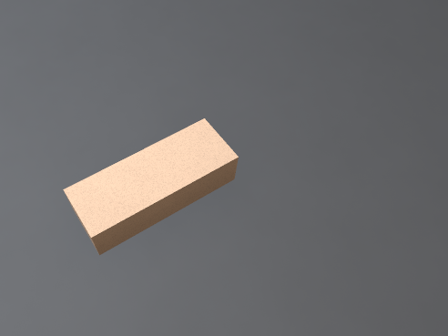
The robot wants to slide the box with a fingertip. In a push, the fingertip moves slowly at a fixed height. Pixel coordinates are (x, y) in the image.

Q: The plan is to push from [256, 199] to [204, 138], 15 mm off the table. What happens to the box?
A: It slides, and turns counterclockwise by about 35° (seen from above).
